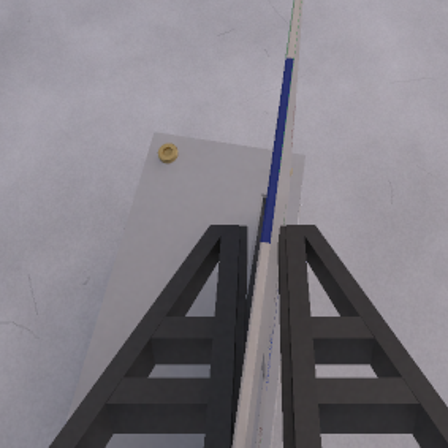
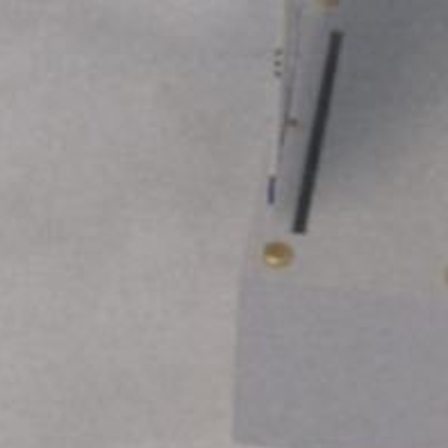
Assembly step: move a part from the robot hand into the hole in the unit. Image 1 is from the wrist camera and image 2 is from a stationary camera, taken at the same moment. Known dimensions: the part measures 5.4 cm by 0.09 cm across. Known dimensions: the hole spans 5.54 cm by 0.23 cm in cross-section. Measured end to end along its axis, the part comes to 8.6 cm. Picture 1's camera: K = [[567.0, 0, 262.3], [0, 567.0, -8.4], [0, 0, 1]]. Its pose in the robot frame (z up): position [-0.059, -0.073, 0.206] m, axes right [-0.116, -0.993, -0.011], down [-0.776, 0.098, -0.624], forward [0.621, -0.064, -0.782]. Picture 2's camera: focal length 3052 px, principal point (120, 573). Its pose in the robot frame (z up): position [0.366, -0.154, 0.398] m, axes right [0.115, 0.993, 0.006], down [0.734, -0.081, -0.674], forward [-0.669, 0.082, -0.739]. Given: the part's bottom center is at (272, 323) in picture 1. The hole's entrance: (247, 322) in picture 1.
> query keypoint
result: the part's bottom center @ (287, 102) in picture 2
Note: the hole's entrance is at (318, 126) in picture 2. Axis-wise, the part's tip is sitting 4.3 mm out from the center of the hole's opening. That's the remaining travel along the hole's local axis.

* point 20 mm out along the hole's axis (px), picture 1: (244, 304)
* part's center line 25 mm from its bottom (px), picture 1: (272, 300)
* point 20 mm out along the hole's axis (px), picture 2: (325, 32)
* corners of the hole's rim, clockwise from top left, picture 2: (331, 27), (343, 29), (305, 231), (291, 230)
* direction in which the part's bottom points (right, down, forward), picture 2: [-0.01, 0.67, 0.74]
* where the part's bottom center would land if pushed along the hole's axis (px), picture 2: (286, 122)
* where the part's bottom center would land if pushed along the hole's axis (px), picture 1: (272, 327)
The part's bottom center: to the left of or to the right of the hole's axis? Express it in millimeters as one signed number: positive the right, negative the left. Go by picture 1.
5
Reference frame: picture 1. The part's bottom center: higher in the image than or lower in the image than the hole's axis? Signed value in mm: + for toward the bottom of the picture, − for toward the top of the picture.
1
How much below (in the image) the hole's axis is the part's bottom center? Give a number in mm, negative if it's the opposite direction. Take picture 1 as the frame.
1
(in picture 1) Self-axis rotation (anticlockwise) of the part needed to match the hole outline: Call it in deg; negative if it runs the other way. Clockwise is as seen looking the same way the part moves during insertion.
-1.3
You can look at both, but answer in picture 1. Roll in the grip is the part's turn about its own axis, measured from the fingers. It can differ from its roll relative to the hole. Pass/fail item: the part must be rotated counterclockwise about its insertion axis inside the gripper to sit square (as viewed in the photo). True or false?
True
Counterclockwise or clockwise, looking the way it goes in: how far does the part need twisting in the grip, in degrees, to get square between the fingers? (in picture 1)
counterclockwise, 8.1 degrees
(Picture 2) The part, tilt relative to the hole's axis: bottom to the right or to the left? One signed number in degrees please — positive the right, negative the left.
0.0
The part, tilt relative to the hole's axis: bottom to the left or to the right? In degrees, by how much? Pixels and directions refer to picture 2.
0.0 degrees
